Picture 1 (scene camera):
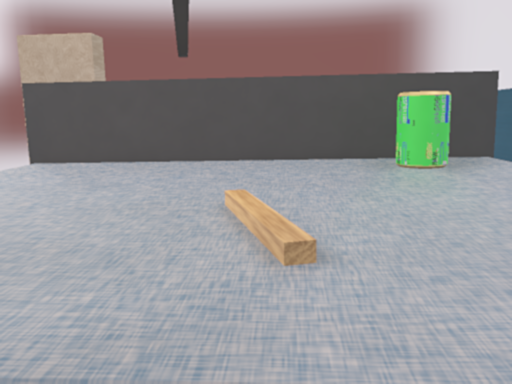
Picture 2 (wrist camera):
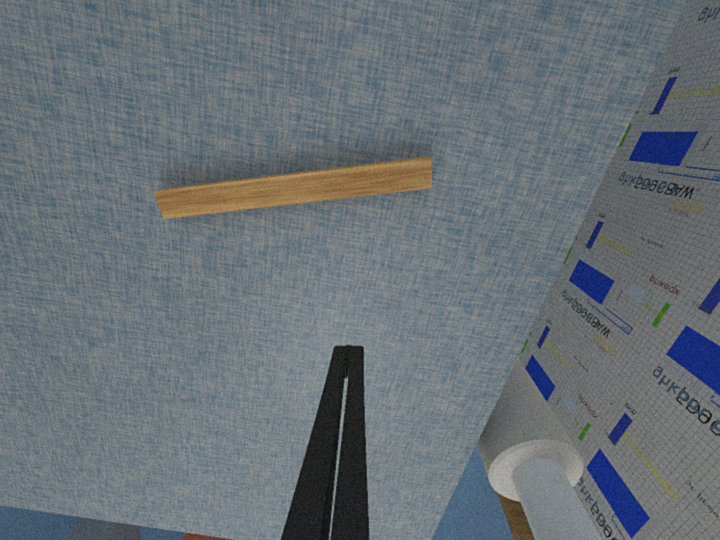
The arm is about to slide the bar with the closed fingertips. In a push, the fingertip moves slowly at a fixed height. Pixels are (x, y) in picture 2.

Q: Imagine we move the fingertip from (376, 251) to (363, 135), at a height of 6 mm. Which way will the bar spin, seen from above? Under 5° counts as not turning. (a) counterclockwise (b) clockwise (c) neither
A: a
